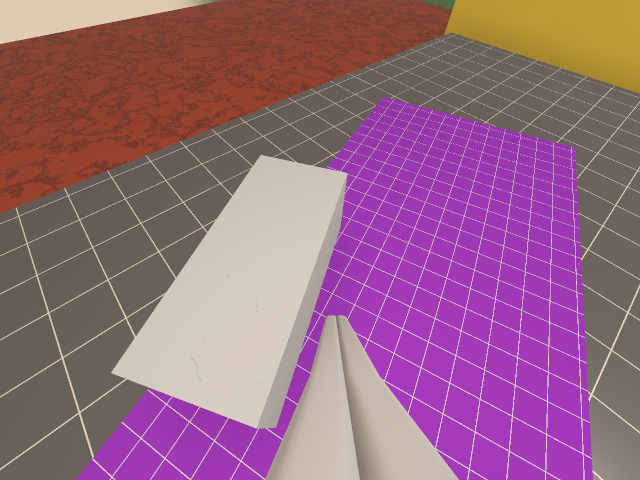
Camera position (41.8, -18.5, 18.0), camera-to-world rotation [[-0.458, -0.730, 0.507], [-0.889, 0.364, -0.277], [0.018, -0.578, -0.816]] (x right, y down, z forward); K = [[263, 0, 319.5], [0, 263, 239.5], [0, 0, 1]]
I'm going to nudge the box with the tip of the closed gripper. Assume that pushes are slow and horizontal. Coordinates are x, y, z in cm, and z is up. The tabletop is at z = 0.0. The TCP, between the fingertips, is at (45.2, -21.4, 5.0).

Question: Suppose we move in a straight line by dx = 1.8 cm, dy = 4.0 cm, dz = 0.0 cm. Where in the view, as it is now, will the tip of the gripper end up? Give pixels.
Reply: (245, 323)

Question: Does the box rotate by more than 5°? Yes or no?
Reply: Yes

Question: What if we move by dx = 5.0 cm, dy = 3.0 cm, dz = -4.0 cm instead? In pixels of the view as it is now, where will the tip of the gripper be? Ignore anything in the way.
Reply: (258, 294)

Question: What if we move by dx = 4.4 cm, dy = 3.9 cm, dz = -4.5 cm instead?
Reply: (250, 309)

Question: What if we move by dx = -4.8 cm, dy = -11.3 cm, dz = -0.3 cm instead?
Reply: (564, 304)

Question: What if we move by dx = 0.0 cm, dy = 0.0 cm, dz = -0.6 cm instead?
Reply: (335, 322)

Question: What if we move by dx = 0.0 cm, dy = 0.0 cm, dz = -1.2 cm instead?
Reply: (334, 326)

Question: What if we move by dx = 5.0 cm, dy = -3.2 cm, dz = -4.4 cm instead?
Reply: (336, 262)

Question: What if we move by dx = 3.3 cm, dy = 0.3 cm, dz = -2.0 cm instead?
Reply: (303, 285)
